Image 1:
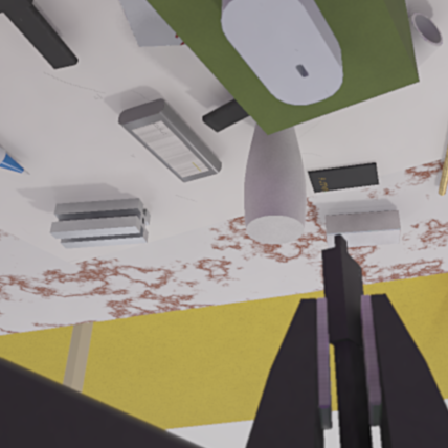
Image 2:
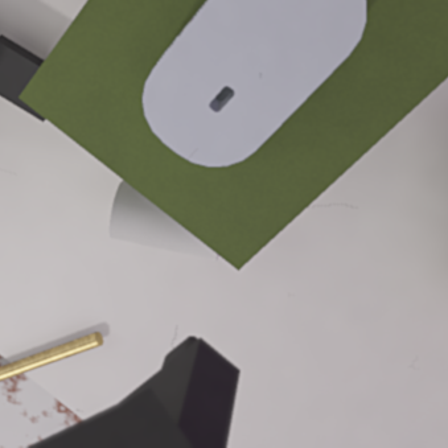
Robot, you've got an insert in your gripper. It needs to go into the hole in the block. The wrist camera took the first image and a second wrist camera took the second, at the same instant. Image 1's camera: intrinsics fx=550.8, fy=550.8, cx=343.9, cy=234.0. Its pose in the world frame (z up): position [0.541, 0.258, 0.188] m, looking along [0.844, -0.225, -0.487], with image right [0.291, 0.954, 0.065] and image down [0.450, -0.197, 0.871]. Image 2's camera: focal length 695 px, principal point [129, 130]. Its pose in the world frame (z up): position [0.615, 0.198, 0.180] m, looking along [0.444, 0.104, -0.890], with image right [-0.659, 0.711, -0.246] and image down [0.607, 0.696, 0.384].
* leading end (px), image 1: [340, 238]
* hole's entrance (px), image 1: [302, 71]
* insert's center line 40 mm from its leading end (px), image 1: [353, 401]
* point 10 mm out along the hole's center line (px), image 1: [303, 95]
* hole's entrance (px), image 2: [221, 99]
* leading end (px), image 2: [184, 351]
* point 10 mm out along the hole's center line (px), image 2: [214, 120]
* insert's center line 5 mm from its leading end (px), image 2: [174, 384]
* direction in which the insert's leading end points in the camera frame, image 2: [0.26, -0.40, 0.88]
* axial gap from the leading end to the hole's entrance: 58.1 mm
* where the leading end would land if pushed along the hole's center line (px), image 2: [240, 137]
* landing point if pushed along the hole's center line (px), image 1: [328, 70]

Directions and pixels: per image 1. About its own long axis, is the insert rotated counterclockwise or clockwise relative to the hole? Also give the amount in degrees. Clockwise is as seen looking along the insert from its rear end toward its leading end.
clockwise, 2.0°

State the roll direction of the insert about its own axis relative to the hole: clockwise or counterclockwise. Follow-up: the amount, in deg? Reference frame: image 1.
clockwise, 2.0°

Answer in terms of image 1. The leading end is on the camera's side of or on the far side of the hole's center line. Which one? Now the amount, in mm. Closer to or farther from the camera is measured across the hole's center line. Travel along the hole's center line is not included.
far side, 0.2 mm

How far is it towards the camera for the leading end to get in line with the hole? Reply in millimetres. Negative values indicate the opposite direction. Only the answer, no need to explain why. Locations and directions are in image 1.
0.2

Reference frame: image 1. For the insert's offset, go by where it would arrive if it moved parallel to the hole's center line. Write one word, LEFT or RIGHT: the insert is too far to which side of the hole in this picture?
RIGHT

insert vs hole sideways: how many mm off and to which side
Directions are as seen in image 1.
8.0 mm, right

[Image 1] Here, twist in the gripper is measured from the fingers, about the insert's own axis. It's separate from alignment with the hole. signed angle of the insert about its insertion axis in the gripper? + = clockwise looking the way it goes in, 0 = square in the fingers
-20.3°

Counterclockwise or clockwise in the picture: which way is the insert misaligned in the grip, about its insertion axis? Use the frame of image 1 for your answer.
counterclockwise

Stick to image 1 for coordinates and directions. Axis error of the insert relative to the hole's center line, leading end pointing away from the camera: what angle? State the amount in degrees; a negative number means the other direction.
-1.4

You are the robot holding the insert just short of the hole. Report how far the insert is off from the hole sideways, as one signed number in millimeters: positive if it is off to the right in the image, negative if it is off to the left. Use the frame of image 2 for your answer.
+5.3 mm
